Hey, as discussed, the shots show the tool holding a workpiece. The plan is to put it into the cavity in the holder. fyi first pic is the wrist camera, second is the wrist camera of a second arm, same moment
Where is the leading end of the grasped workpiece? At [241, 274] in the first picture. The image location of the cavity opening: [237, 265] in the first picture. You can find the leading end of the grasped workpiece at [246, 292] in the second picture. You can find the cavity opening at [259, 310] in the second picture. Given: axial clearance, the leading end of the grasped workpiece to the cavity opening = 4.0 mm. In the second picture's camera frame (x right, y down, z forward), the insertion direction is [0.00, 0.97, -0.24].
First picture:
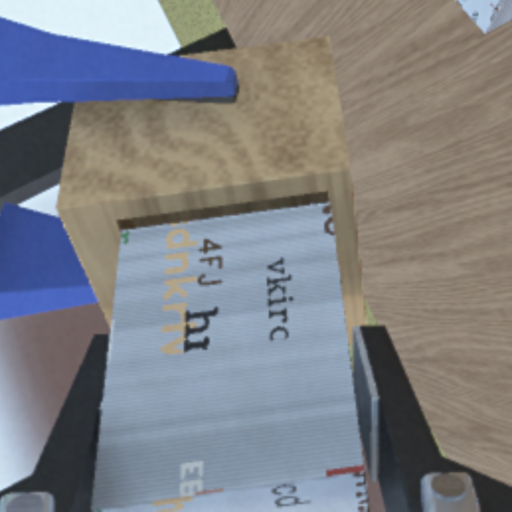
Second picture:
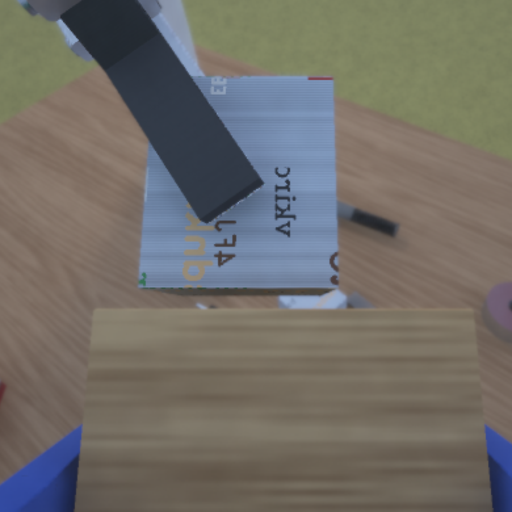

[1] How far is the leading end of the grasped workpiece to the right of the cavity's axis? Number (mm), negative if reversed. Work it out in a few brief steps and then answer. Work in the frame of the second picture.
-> Leading end at [246, 292], cavity at [259, 310]
Gap along the axis ≈ 4.0 mm
Pushed straight in, it lands at [245, 310]
Its miss has a component of 13.2 px left
Scale that way ≈ 4.3 px/mm
Offset = 13.2 / 4.3 = 3.1 mm
=> -3.1

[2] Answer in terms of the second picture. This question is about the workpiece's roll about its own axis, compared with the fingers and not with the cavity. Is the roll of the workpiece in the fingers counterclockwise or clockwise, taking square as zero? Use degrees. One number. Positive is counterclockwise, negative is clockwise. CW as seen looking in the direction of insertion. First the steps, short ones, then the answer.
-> Across its leading end, its midline runs from [162, 292] to [329, 292]
Square in the fingers, that would run from [166, 293] to [329, 292]
So it's rolled about 8° counterclockwise
=> 8

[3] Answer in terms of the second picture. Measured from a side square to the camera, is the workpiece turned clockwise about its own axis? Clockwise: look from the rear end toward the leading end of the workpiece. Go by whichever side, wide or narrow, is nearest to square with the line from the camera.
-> Yes

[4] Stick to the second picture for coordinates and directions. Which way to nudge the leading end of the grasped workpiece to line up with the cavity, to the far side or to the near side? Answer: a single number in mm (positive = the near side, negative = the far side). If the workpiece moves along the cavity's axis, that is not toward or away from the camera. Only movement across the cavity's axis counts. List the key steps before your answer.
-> The second picture: leading end at [246, 292], cavity at [259, 310]
The first picture: leading end at [241, 274], cavity at [237, 265]
Let g be the gap along the axis, d the offset away from the second picture's camera, and s the offset to the right in the second picture
s ≈ -3.1 mm
In the second picture it looks 4.0 mm out along the axis: 1.0 g - 0.01 d = 4.0
In the first picture it looks 0.7 mm across the axis (right is positive): 0.98 d + 0.2 s = 0.7
Solving: g = 4.0 mm, d = 1.3 mm
=> 1.3

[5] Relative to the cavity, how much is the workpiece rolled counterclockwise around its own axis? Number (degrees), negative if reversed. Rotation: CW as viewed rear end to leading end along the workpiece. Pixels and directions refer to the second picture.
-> 0

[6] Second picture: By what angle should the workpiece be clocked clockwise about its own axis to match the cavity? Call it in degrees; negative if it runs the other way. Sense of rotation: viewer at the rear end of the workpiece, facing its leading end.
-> 0

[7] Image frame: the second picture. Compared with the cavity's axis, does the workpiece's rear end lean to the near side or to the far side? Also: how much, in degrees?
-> 0°
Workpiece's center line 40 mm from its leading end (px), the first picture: [246, 500]
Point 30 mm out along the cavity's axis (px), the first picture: [241, 418]
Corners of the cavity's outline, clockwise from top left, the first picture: [115, 220], [327, 190], [342, 304], [158, 330]
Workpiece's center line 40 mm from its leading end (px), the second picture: [249, 133]
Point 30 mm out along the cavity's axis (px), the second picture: [260, 185]
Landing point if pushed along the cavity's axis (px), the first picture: [240, 256]
